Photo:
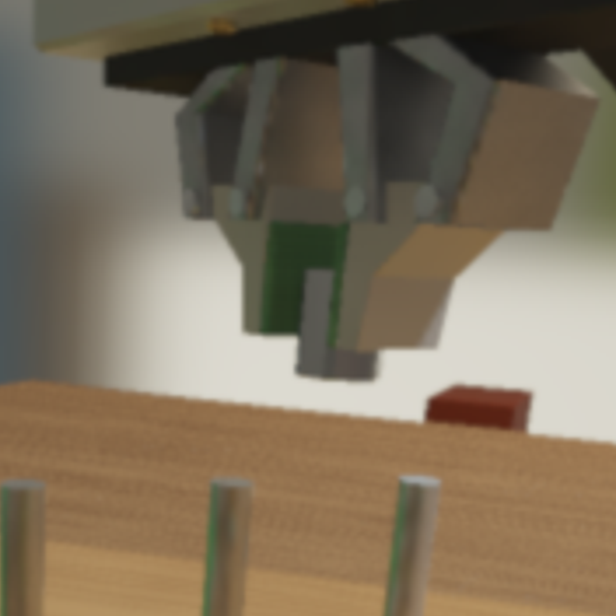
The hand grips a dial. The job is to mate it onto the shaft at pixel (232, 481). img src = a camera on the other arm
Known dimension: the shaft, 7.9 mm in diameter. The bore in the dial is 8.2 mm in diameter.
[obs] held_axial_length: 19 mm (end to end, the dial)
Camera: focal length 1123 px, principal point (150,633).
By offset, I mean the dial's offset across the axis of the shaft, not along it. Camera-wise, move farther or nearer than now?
Nearer
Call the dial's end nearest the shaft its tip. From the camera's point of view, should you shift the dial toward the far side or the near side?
The near side
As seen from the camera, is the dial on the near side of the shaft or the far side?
far
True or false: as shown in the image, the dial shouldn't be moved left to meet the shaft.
False
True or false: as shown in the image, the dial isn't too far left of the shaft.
True
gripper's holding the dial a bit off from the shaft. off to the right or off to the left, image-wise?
to the right
